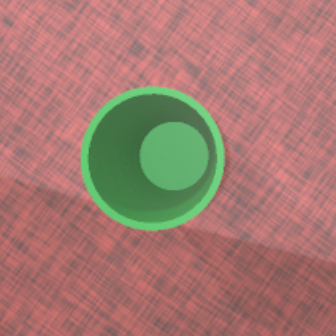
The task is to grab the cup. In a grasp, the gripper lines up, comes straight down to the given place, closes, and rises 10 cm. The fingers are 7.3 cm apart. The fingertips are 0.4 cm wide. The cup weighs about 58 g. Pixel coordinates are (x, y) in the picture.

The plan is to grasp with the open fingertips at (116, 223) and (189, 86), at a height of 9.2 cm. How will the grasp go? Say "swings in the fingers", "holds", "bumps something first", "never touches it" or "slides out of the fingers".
holds
